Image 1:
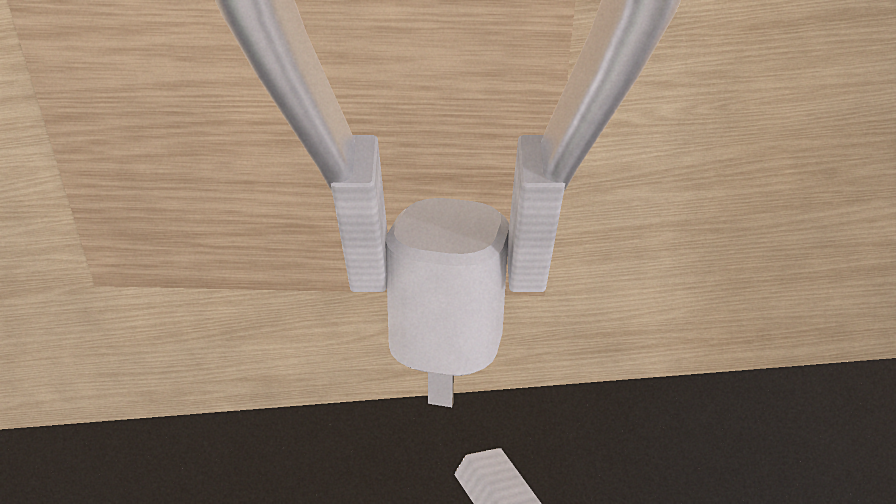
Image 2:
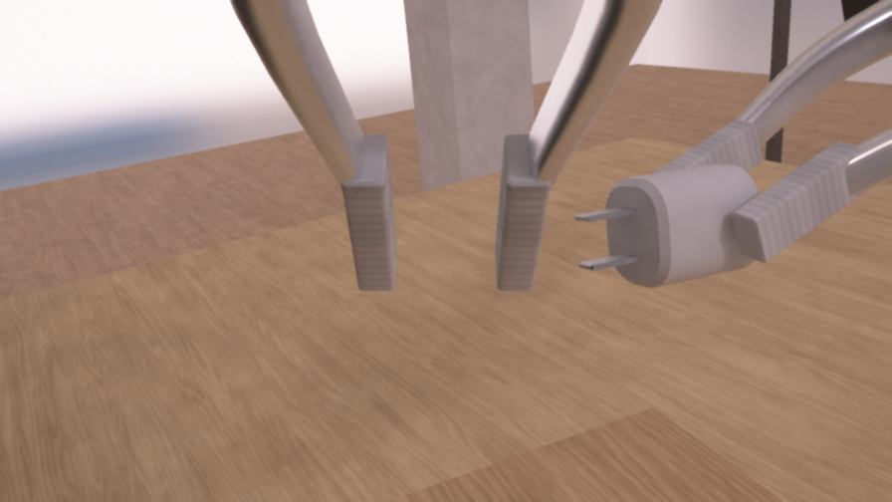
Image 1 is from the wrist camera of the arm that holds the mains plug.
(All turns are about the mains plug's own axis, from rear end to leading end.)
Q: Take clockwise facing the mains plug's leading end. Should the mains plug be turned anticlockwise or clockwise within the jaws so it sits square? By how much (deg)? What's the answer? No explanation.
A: 13° clockwise
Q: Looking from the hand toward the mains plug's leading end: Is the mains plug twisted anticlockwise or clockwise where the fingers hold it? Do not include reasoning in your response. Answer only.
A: Clockwise
